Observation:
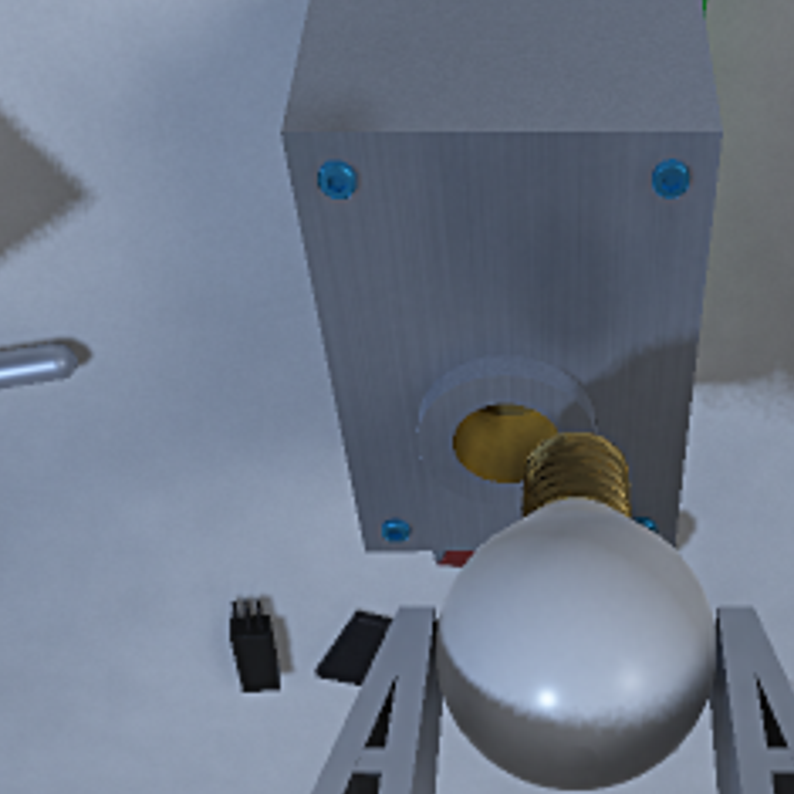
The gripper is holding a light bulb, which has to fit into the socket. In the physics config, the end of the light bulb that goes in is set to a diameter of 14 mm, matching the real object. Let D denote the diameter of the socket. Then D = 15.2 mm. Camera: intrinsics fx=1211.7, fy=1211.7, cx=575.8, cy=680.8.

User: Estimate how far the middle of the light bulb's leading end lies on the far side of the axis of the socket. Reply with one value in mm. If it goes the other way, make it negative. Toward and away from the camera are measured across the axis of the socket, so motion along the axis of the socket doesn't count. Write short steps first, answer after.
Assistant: Leading end at (576, 472), socket at (507, 445)
Gap along the axis ≈ 11.2 mm
Pushed straight in, it lands at (574, 413)
Its miss has a component of 31.9 px closer to the camera
Scale that way ≈ 5.38 px/mm
Offset = 31.9 / 5.38 = 5.9 mm
So: -5.9
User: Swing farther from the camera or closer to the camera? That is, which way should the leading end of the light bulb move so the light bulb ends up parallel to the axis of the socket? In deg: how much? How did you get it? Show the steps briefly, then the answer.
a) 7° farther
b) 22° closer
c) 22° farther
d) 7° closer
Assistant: Leading end at (576, 472)
30 mm back along its center line: (576, 635)
If it were straight, that would be at (581, 657)
The difference has a component of 19.8 px closer to the camera
At about 5.17 px/mm, that's 19.8 / 5.17 = 3.8 mm
Its tail end leans asin(3.8 / 30) = 7° that way, so its leading end points farther from the camera
So: d
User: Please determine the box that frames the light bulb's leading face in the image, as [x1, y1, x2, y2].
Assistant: [525, 430, 627, 511]
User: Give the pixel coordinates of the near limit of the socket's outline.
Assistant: (505, 403)
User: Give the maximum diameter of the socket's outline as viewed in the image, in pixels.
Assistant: 108 px
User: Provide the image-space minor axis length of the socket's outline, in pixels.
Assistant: 79 px
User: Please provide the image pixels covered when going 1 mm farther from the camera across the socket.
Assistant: 5.2
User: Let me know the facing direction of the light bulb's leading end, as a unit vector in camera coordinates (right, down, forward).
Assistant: [0.00, -0.74, 0.67]
